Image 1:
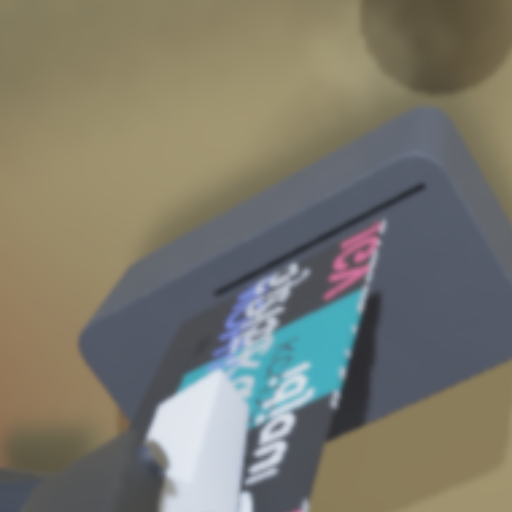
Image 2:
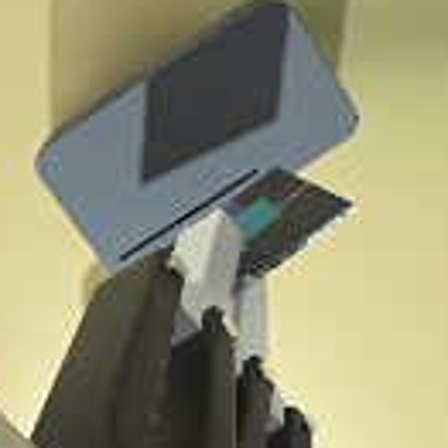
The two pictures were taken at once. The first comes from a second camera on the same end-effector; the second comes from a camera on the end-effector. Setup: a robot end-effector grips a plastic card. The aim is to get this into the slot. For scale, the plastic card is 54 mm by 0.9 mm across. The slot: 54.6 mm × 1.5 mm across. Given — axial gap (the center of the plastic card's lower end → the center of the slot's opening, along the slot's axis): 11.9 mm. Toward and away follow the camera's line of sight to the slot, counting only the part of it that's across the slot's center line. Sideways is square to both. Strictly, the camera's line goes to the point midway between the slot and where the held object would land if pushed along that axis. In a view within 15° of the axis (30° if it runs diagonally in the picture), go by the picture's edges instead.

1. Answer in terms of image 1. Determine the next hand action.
Swing the plastic card's back end 9° toward the camera, pivoting on its tip. Twist it 2° clockwise, as seen from its back end. Shift the plastic card 5 mm right and 5 mm toward the camera. Then push it straight in.
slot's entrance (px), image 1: [315, 242]
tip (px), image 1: [278, 274]
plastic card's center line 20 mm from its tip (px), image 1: [256, 328]
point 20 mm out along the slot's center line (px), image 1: [301, 280]
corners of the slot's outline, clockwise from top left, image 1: [215, 291], [419, 184], [423, 190], [219, 296]
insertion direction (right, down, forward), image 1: [0.15, -0.41, 0.90]
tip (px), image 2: [208, 217]
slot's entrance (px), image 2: [187, 215]
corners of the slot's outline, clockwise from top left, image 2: [120, 256], [253, 170], [256, 173], [122, 260]
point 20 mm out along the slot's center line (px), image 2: [190, 235]
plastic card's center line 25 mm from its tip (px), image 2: [217, 231]
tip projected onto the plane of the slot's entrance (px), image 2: [206, 207]
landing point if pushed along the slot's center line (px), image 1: [287, 252]
